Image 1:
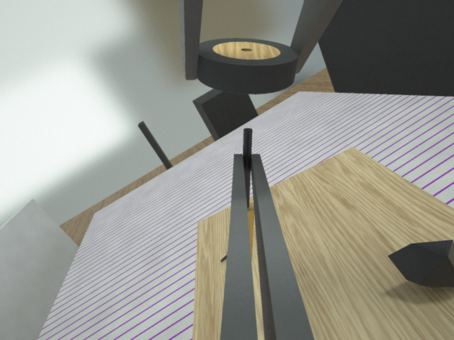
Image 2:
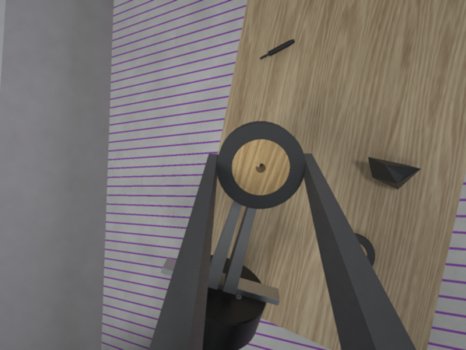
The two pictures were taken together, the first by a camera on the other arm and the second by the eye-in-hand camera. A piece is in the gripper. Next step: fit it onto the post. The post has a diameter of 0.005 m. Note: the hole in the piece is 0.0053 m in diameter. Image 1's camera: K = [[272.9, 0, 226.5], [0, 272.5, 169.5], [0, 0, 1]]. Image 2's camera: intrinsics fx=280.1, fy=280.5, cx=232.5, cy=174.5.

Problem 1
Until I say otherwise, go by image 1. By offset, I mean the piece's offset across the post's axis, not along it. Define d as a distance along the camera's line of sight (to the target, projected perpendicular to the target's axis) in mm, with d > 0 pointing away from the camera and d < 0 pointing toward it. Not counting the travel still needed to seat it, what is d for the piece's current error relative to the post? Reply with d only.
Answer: -1.9
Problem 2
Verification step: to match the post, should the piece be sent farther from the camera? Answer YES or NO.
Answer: YES
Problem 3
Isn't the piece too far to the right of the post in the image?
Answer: No
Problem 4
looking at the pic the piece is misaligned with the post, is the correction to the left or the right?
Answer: to the right
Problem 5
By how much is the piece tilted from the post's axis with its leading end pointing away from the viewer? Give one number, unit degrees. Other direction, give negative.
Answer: 8.6
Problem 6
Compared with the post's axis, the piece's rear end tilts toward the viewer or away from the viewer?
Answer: Toward
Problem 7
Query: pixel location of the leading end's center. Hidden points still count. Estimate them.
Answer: [244, 76]
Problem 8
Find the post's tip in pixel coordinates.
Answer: [247, 129]
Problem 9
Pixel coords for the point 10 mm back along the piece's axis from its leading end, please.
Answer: [246, 54]
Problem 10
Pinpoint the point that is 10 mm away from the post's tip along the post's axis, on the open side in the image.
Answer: [248, 111]
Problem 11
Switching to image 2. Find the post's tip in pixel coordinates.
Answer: [261, 157]
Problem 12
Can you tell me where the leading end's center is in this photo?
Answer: [259, 162]
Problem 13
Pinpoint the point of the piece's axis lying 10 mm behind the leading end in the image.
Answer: [260, 167]
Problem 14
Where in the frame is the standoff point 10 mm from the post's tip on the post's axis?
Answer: [262, 158]
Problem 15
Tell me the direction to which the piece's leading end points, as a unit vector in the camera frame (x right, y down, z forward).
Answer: [0.03, -0.28, 0.96]
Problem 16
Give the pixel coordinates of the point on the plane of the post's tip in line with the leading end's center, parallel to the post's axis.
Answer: [256, 159]
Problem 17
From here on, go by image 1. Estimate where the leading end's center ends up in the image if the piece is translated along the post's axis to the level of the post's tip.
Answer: [243, 130]
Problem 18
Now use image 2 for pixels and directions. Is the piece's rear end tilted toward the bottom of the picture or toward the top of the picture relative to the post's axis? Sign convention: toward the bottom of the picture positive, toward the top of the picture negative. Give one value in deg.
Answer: 9.1
